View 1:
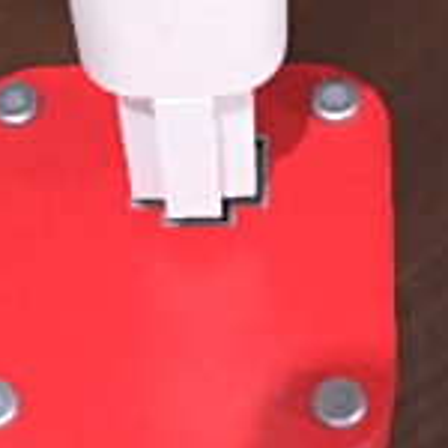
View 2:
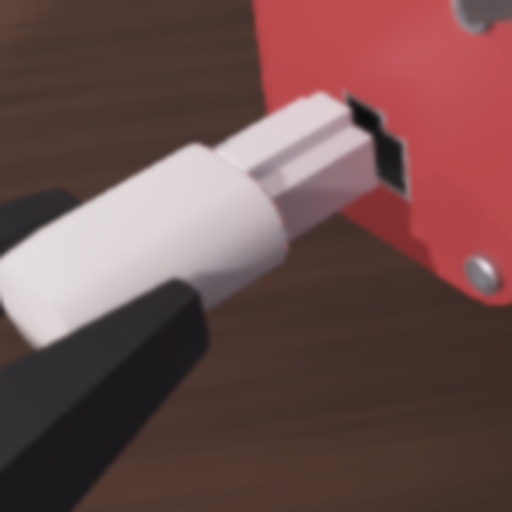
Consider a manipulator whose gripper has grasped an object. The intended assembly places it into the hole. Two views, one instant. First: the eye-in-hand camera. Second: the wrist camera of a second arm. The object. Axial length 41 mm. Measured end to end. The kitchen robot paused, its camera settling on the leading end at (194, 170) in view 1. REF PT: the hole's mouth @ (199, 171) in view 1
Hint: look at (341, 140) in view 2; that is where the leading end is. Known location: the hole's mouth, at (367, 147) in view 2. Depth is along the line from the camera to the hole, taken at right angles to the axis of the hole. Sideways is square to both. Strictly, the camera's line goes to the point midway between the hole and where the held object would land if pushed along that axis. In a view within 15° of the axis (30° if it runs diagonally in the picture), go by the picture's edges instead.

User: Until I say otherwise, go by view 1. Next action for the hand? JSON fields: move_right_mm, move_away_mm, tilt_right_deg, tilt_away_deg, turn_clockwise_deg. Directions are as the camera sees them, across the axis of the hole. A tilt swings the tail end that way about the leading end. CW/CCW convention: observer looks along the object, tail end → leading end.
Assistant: {"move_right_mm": 0.5, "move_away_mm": 3.2, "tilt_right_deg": 0, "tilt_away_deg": 0, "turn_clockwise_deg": 1}
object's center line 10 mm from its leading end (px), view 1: (187, 91)
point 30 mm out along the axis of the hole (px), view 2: (160, 273)
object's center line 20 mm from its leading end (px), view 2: (201, 224)
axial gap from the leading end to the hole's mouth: 3.9 mm
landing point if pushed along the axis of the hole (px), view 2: (366, 125)
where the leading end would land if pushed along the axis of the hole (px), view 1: (197, 198)
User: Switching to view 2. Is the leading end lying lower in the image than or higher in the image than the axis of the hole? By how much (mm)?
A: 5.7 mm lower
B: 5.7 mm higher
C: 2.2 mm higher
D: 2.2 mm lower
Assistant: C
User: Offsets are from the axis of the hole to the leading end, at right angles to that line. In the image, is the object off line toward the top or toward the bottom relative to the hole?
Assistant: Toward the top
